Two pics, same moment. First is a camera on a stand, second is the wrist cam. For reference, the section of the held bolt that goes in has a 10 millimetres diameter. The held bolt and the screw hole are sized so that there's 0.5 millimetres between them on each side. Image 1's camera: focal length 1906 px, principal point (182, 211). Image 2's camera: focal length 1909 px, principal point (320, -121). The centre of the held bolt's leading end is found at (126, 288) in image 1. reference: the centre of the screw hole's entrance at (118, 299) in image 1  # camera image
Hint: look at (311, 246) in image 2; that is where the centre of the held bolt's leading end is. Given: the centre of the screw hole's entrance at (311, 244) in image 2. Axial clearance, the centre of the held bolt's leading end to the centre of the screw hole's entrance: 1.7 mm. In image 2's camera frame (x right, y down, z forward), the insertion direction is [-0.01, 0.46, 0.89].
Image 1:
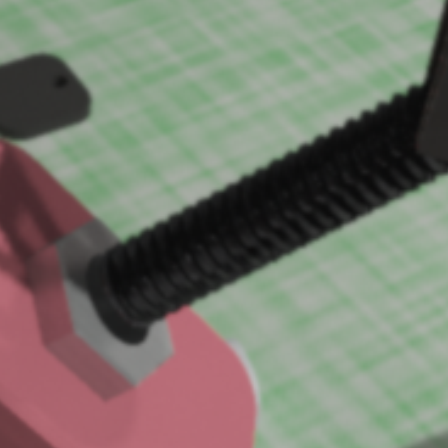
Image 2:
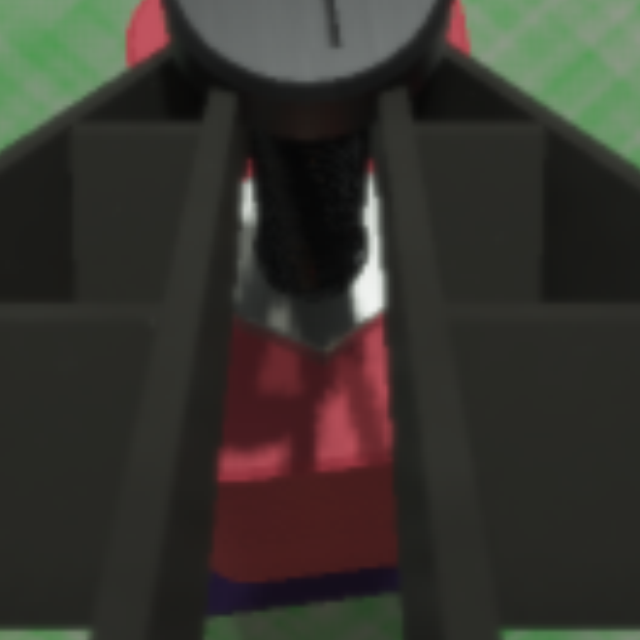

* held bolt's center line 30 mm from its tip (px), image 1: (351, 170)
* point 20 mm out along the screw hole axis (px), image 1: (264, 226)
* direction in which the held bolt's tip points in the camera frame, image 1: [-0.78, 0.42, 0.47]
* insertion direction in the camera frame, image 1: [-0.78, 0.40, 0.48]
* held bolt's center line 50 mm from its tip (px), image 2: (308, 44)
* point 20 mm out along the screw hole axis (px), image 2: (314, 175)
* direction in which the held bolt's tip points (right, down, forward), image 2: [0.00, 0.45, 0.89]
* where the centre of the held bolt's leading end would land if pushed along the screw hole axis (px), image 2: (311, 251)
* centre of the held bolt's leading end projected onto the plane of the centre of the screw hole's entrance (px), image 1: (114, 294)
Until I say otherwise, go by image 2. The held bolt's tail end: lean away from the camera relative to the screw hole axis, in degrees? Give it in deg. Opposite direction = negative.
-0.6
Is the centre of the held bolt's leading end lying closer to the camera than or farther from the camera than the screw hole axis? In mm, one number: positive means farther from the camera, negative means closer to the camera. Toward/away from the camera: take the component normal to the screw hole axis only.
-1
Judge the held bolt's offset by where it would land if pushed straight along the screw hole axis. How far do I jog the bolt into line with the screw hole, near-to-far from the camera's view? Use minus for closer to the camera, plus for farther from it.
+1 mm
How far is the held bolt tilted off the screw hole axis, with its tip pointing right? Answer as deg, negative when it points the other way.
0.8
